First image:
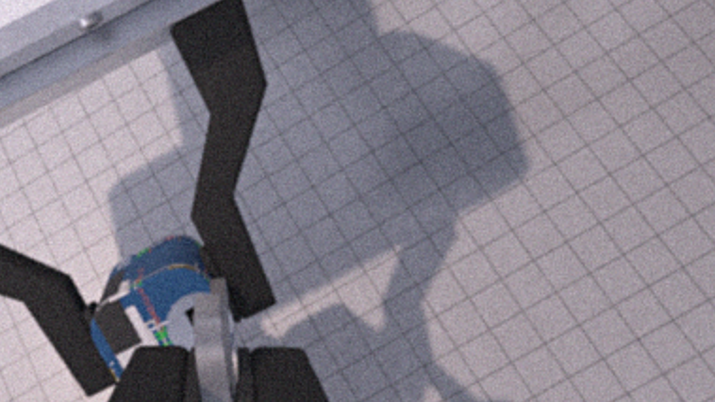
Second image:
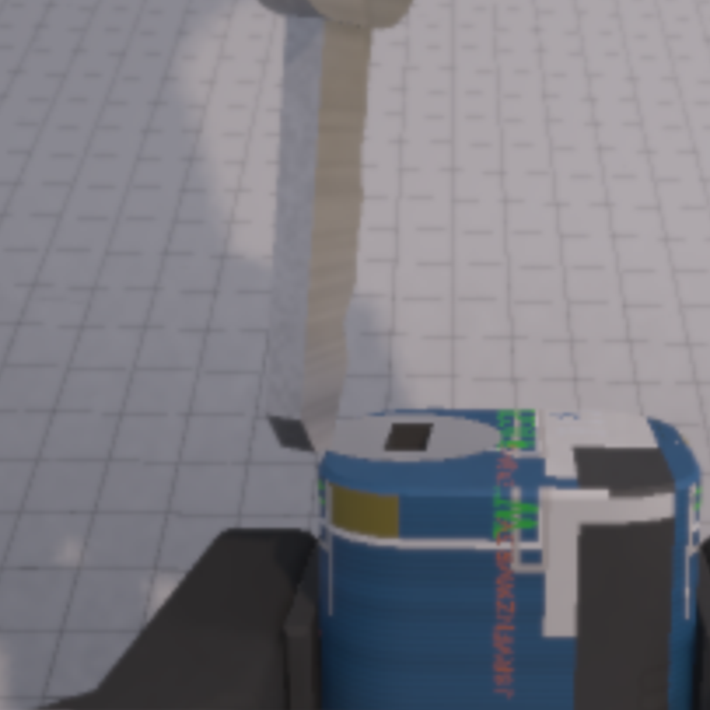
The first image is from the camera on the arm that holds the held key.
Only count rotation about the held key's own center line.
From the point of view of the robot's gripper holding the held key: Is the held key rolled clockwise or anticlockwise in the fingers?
Anticlockwise

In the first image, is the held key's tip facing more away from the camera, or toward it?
Away

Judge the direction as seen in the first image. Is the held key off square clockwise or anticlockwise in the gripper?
Anticlockwise
